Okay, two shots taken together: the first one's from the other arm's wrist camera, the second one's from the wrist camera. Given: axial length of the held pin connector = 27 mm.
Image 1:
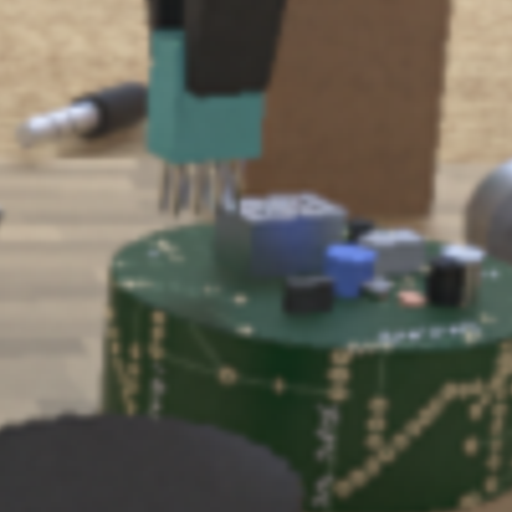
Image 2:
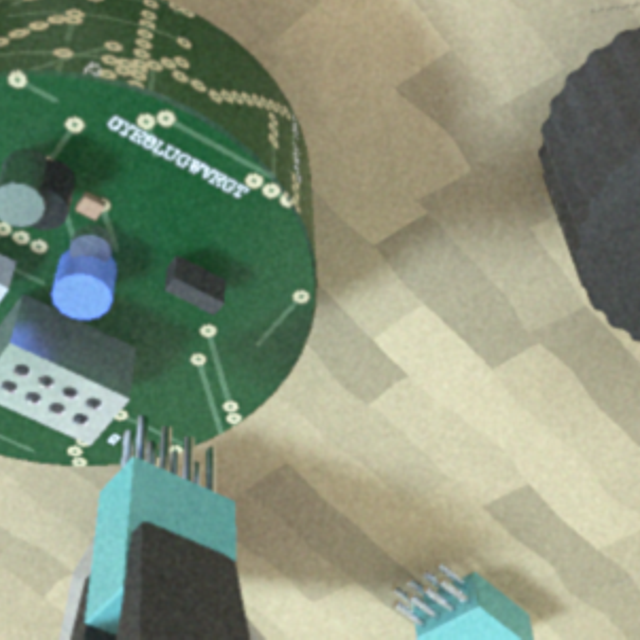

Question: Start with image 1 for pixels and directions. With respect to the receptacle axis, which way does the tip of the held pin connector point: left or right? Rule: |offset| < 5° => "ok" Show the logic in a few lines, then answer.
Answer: Tip at (200, 210)
10 mm back along its center line: (203, 145)
If it were straight, that would be at (205, 145)
The difference has a component of 1.8 px left
At about 6.74 px/mm, that's 1.8 / 6.74 = 0.3 mm
Its back end leans asin(0.3 / 10) = 2° that way, so its tip points right
So: ok

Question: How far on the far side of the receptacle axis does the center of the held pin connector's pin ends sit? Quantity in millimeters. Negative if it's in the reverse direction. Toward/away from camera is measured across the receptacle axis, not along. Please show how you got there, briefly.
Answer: Image 1: tip at (200, 210), receptacle at (281, 207)
Image 2: tip at (170, 442), receptacle at (51, 395)
Let g be the gap along the axis, d the offset away from image 1's camera, and s the offset to the right in image 1
s ≈ -12.3 mm
In image 1 it looks -1.6 mm out along the axis: 0.97 g + 0.25 d = -1.6
In image 2 it looks 16.4 mm across the axis (right is positive): -0.8 d - 0.59 s = 16.4
Solving: g = 1.3 mm, d = -11.4 mm
So: -11.4

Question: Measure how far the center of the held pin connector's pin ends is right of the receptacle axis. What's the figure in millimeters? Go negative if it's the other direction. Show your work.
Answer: Tip at (200, 210), receptacle at (281, 207)
Gap along the axis ≈ 1.3 mm
Pushed straight in, it lands at (199, 219)
Its miss has a component of 80.8 px left
Scale that way ≈ 6.59 px/mm
Offset = 80.8 / 6.59 = 12.3 mm
So: -12.3
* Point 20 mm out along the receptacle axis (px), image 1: (292, 80)
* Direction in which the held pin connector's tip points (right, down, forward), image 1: [-0.05, 0.99, 0.16]
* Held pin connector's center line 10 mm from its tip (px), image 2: (167, 505)
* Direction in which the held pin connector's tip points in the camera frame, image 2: [0.00, -0.56, 0.83]
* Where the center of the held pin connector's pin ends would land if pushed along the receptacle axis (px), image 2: (171, 434)
